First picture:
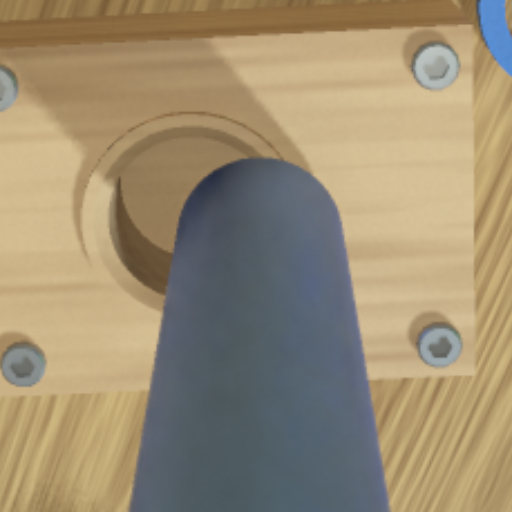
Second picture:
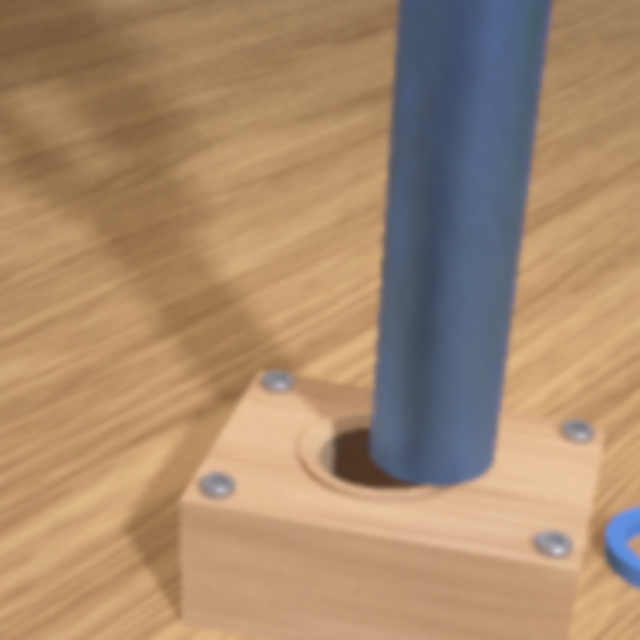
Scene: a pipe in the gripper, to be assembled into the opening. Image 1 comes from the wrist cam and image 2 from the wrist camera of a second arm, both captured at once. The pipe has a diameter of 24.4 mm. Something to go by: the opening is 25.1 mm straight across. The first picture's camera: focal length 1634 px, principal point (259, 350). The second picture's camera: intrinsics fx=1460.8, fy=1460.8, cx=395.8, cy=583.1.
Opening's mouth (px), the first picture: (192, 223)
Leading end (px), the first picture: (259, 238)
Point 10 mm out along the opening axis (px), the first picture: (189, 241)
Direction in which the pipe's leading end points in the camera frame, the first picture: [0.00, -0.35, 0.94]
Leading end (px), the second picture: (432, 451)
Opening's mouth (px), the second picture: (383, 450)
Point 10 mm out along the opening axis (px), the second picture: (386, 405)
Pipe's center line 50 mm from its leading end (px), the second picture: (456, 204)
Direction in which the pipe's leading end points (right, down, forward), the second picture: [-0.07, 0.80, 0.60]
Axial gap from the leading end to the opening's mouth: 3 mm
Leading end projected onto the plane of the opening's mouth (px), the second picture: (431, 463)
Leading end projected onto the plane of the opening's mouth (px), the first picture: (259, 233)
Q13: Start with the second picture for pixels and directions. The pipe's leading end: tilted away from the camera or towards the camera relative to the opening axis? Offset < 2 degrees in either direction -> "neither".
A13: neither
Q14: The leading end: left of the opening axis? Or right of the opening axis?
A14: Right
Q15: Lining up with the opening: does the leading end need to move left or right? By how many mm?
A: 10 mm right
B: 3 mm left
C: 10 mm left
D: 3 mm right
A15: C
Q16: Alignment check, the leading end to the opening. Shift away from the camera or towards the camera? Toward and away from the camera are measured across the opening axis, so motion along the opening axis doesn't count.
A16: Away
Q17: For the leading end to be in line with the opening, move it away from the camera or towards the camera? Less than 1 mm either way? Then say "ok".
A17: Away
